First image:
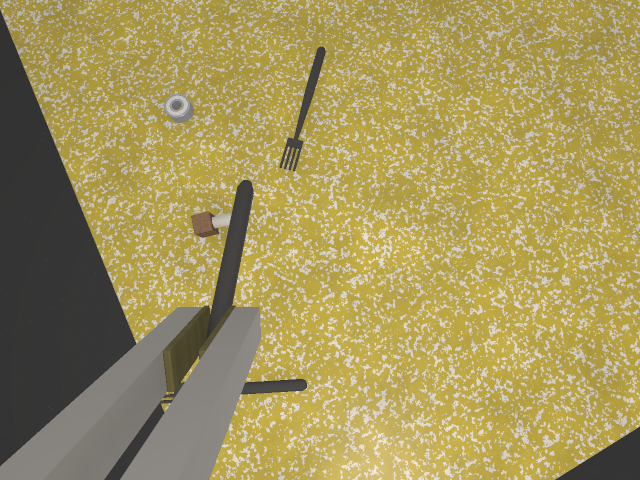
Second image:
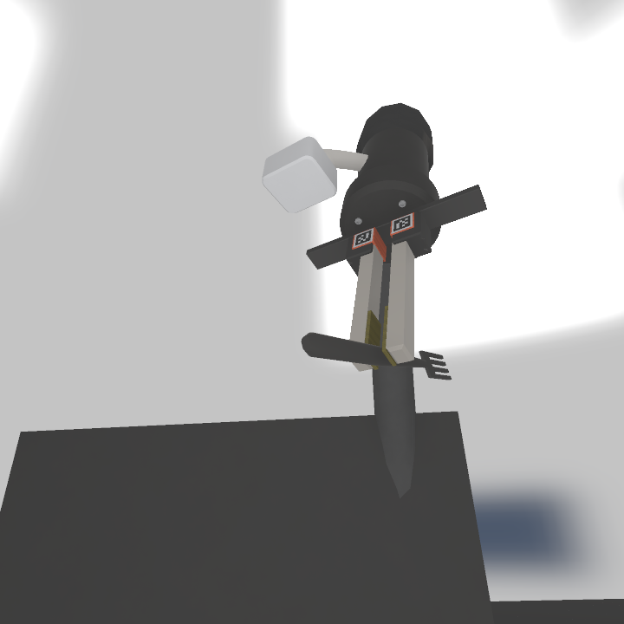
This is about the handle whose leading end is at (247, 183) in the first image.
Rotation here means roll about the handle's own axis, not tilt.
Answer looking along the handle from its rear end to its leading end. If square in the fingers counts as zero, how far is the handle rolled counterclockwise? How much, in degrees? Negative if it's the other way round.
-10

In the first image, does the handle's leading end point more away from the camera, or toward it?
away

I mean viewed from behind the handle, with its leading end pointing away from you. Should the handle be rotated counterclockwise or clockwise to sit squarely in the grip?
counterclockwise
